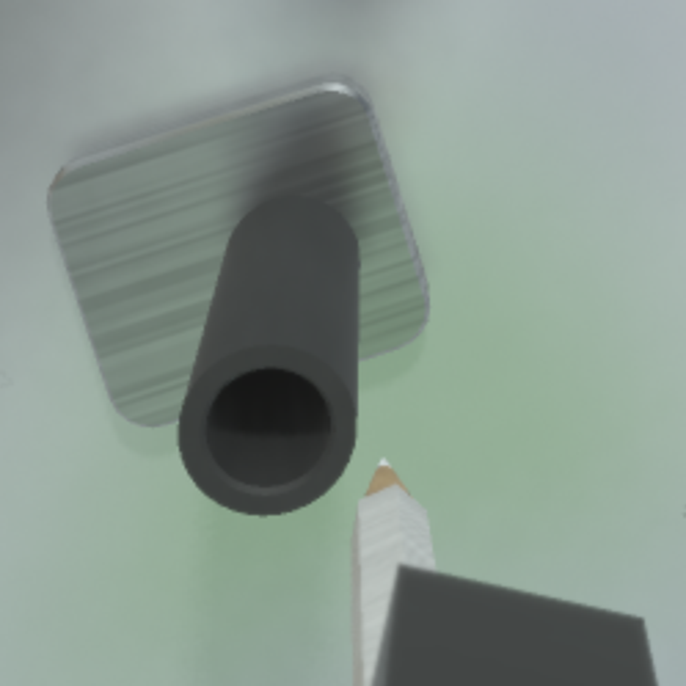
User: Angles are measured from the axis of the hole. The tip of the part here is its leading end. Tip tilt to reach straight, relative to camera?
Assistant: 13° toward the camera.

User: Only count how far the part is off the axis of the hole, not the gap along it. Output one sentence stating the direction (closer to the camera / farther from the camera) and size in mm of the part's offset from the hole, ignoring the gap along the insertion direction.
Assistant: The part is 2.6 mm farther from the camera.

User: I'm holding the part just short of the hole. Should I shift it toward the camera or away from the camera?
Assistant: I should shift it toward the camera.

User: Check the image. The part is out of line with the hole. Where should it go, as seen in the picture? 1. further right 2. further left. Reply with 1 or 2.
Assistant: 2

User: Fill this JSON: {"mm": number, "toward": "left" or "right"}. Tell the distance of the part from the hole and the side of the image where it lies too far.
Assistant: {"mm": 13.3, "toward": "right"}

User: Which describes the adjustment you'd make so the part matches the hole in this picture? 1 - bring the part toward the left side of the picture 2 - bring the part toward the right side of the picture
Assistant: 1
